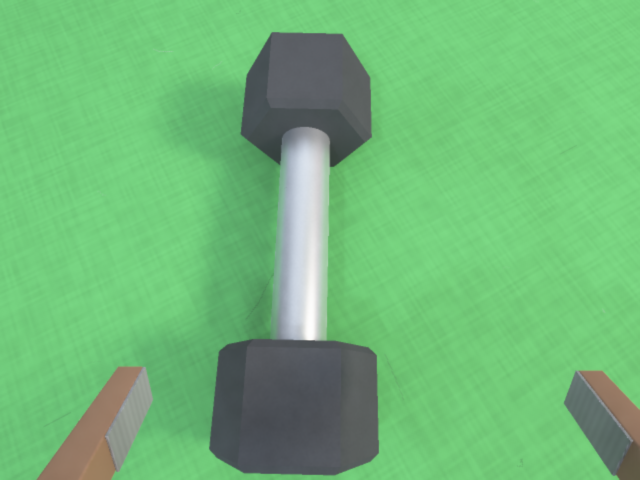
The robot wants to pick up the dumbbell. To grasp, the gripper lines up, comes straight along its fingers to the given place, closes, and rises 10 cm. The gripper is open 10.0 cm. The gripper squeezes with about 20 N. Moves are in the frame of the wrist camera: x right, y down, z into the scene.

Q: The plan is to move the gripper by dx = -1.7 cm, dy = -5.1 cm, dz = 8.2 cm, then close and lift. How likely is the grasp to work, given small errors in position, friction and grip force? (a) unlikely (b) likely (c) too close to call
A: a

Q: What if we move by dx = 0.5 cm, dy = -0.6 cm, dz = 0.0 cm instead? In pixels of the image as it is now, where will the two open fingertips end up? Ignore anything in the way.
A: (172, 360) and (591, 363)

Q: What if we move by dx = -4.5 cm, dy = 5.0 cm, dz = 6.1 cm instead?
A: (100, 457) and (357, 459)
